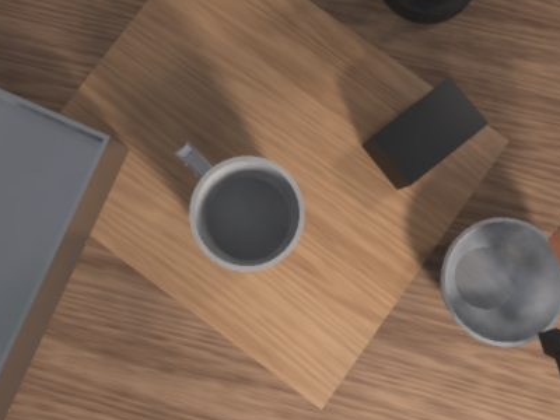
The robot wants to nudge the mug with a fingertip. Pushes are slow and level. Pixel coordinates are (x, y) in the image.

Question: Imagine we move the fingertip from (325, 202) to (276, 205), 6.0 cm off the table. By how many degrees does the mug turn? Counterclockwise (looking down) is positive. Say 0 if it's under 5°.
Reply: 0
